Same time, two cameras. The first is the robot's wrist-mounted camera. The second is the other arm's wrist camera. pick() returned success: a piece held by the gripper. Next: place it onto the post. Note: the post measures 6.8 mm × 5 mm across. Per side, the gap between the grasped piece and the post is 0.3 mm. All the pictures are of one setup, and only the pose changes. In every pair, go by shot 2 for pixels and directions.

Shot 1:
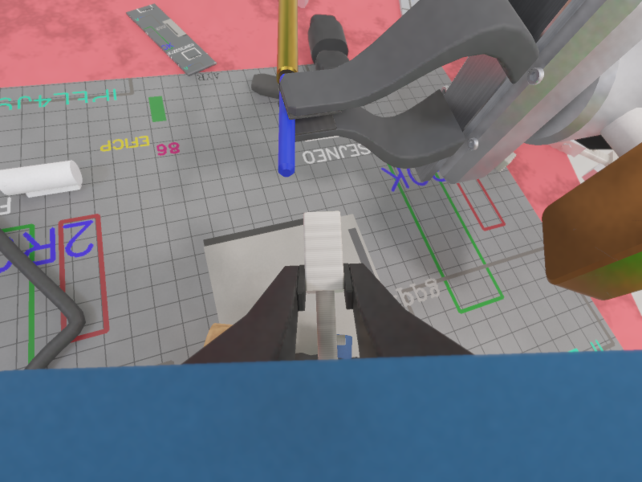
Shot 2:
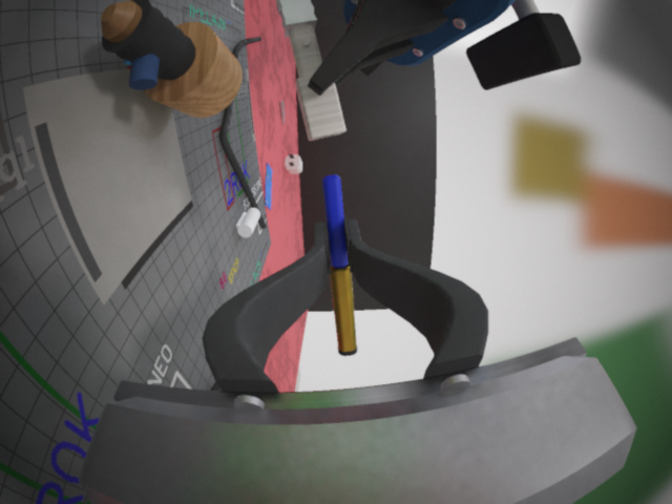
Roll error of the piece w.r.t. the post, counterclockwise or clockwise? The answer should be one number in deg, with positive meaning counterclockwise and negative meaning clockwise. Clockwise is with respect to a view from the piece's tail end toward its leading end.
9
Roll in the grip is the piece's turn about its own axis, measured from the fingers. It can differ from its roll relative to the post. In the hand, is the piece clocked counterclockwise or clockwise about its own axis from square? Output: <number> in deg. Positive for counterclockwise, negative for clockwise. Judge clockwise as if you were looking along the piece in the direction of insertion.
0
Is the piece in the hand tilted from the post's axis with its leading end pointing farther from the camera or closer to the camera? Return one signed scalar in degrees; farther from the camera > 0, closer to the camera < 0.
2
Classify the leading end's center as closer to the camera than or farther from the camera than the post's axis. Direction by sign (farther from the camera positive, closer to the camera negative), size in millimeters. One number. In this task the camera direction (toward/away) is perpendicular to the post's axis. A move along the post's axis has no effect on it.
-10
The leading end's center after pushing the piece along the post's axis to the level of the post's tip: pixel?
(330, 176)
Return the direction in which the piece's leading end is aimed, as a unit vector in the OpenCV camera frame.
[0.22, 0.91, 0.34]
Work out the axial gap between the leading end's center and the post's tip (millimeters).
14 mm

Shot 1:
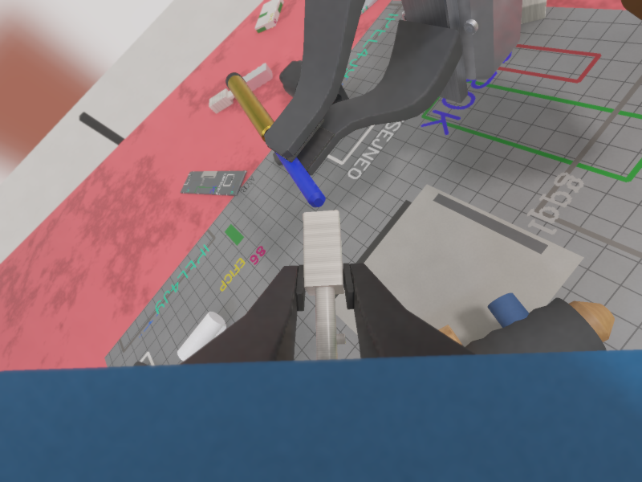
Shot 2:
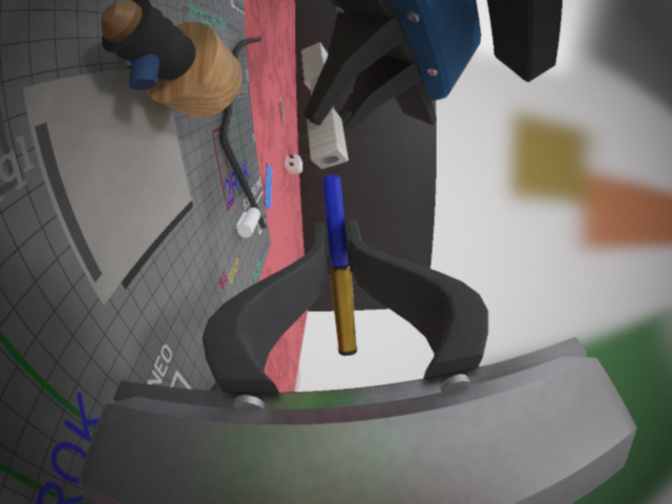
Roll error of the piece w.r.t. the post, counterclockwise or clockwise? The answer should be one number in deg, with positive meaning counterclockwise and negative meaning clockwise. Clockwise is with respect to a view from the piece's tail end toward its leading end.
-22
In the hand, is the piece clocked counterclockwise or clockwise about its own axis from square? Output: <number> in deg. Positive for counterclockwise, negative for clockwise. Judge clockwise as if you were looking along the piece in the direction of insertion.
4
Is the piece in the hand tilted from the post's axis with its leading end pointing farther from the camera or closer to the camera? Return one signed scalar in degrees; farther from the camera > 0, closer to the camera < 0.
-30
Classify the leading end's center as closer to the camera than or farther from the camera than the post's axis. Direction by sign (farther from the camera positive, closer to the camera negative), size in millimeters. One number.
2
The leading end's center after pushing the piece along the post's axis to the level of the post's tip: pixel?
(331, 175)
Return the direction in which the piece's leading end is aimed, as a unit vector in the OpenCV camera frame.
[0.12, 0.97, -0.19]
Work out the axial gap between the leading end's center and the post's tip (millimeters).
6 mm

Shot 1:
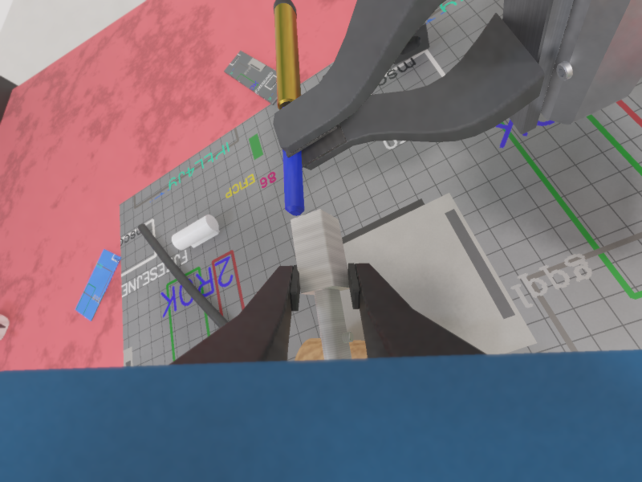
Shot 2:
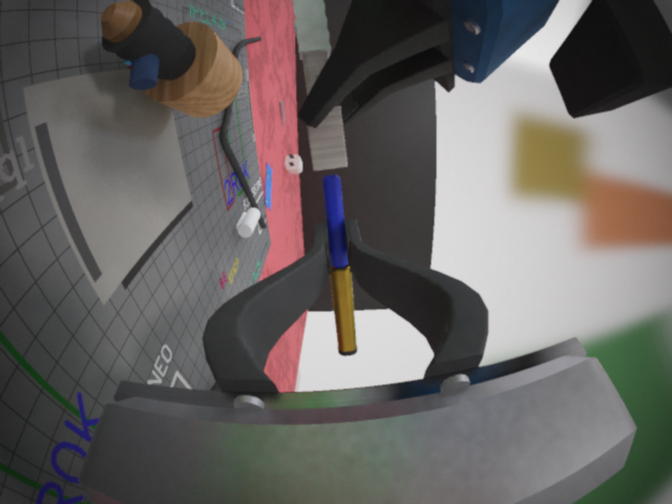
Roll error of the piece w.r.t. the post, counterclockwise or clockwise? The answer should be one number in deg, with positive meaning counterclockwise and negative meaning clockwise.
3
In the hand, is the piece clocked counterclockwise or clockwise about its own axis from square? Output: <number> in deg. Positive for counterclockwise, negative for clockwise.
27
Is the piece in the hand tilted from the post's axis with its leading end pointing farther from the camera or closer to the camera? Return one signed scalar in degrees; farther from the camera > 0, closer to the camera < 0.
5
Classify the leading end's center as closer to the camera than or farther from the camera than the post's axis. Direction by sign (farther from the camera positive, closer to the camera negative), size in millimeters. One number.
-6
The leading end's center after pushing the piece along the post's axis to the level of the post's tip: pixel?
(330, 176)
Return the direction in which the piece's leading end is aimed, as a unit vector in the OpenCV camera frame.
[0.12, 0.91, 0.40]
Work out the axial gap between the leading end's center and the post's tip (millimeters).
3 mm

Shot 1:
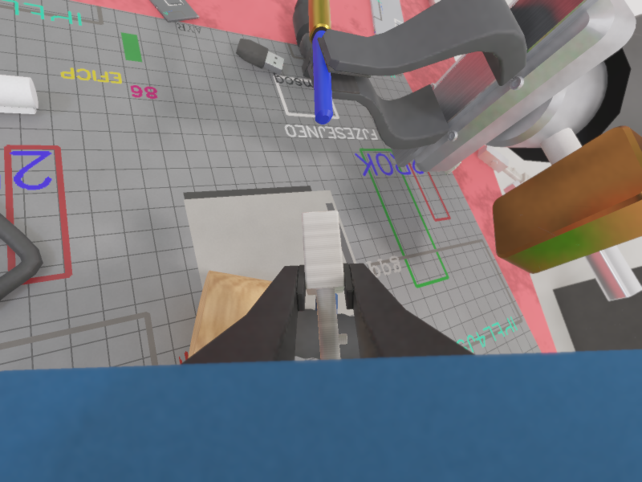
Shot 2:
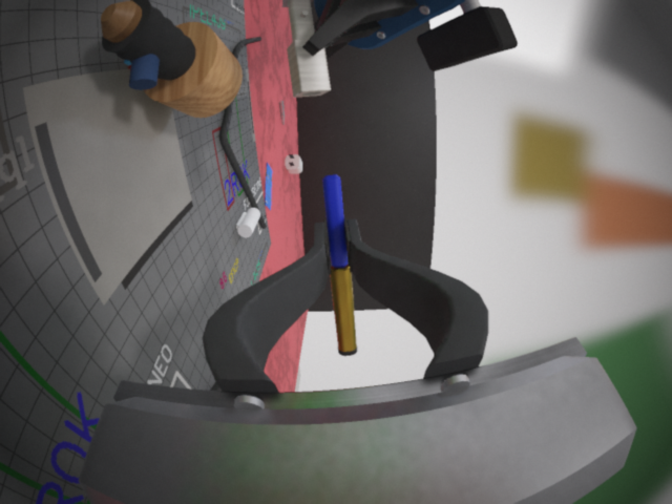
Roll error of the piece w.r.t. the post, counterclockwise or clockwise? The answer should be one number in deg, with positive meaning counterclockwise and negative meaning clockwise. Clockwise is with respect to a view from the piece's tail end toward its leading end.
25
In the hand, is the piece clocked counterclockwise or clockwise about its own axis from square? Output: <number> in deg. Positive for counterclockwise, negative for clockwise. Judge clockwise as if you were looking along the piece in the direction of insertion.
0
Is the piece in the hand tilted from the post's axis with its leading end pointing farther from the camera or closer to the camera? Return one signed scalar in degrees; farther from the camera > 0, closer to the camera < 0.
3
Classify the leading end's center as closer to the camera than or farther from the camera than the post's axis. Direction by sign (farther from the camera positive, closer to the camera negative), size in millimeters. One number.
1
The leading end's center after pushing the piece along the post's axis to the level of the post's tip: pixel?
(319, 176)
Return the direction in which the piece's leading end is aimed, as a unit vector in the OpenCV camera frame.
[0.13, 0.92, 0.37]
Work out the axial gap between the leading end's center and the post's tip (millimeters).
33 mm

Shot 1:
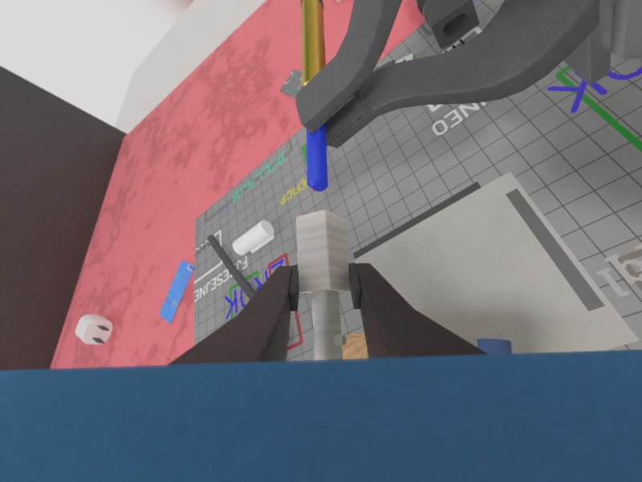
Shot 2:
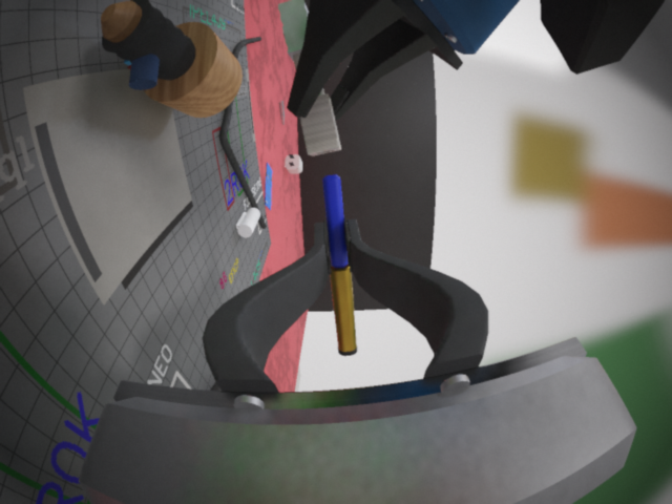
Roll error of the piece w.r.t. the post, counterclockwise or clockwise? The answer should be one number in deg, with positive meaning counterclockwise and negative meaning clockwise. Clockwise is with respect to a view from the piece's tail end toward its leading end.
-6
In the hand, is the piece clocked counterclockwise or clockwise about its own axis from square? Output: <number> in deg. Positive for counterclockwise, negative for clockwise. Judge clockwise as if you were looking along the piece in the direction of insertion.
31
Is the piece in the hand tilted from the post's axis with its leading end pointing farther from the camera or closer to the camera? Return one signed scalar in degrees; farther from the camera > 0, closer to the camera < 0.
-3
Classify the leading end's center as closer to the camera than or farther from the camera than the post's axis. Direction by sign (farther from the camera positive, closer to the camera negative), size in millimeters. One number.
0
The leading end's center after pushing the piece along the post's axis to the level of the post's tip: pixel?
(327, 175)
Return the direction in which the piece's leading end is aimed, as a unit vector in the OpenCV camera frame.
[0.20, 0.95, 0.26]
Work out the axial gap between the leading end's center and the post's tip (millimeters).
9 mm
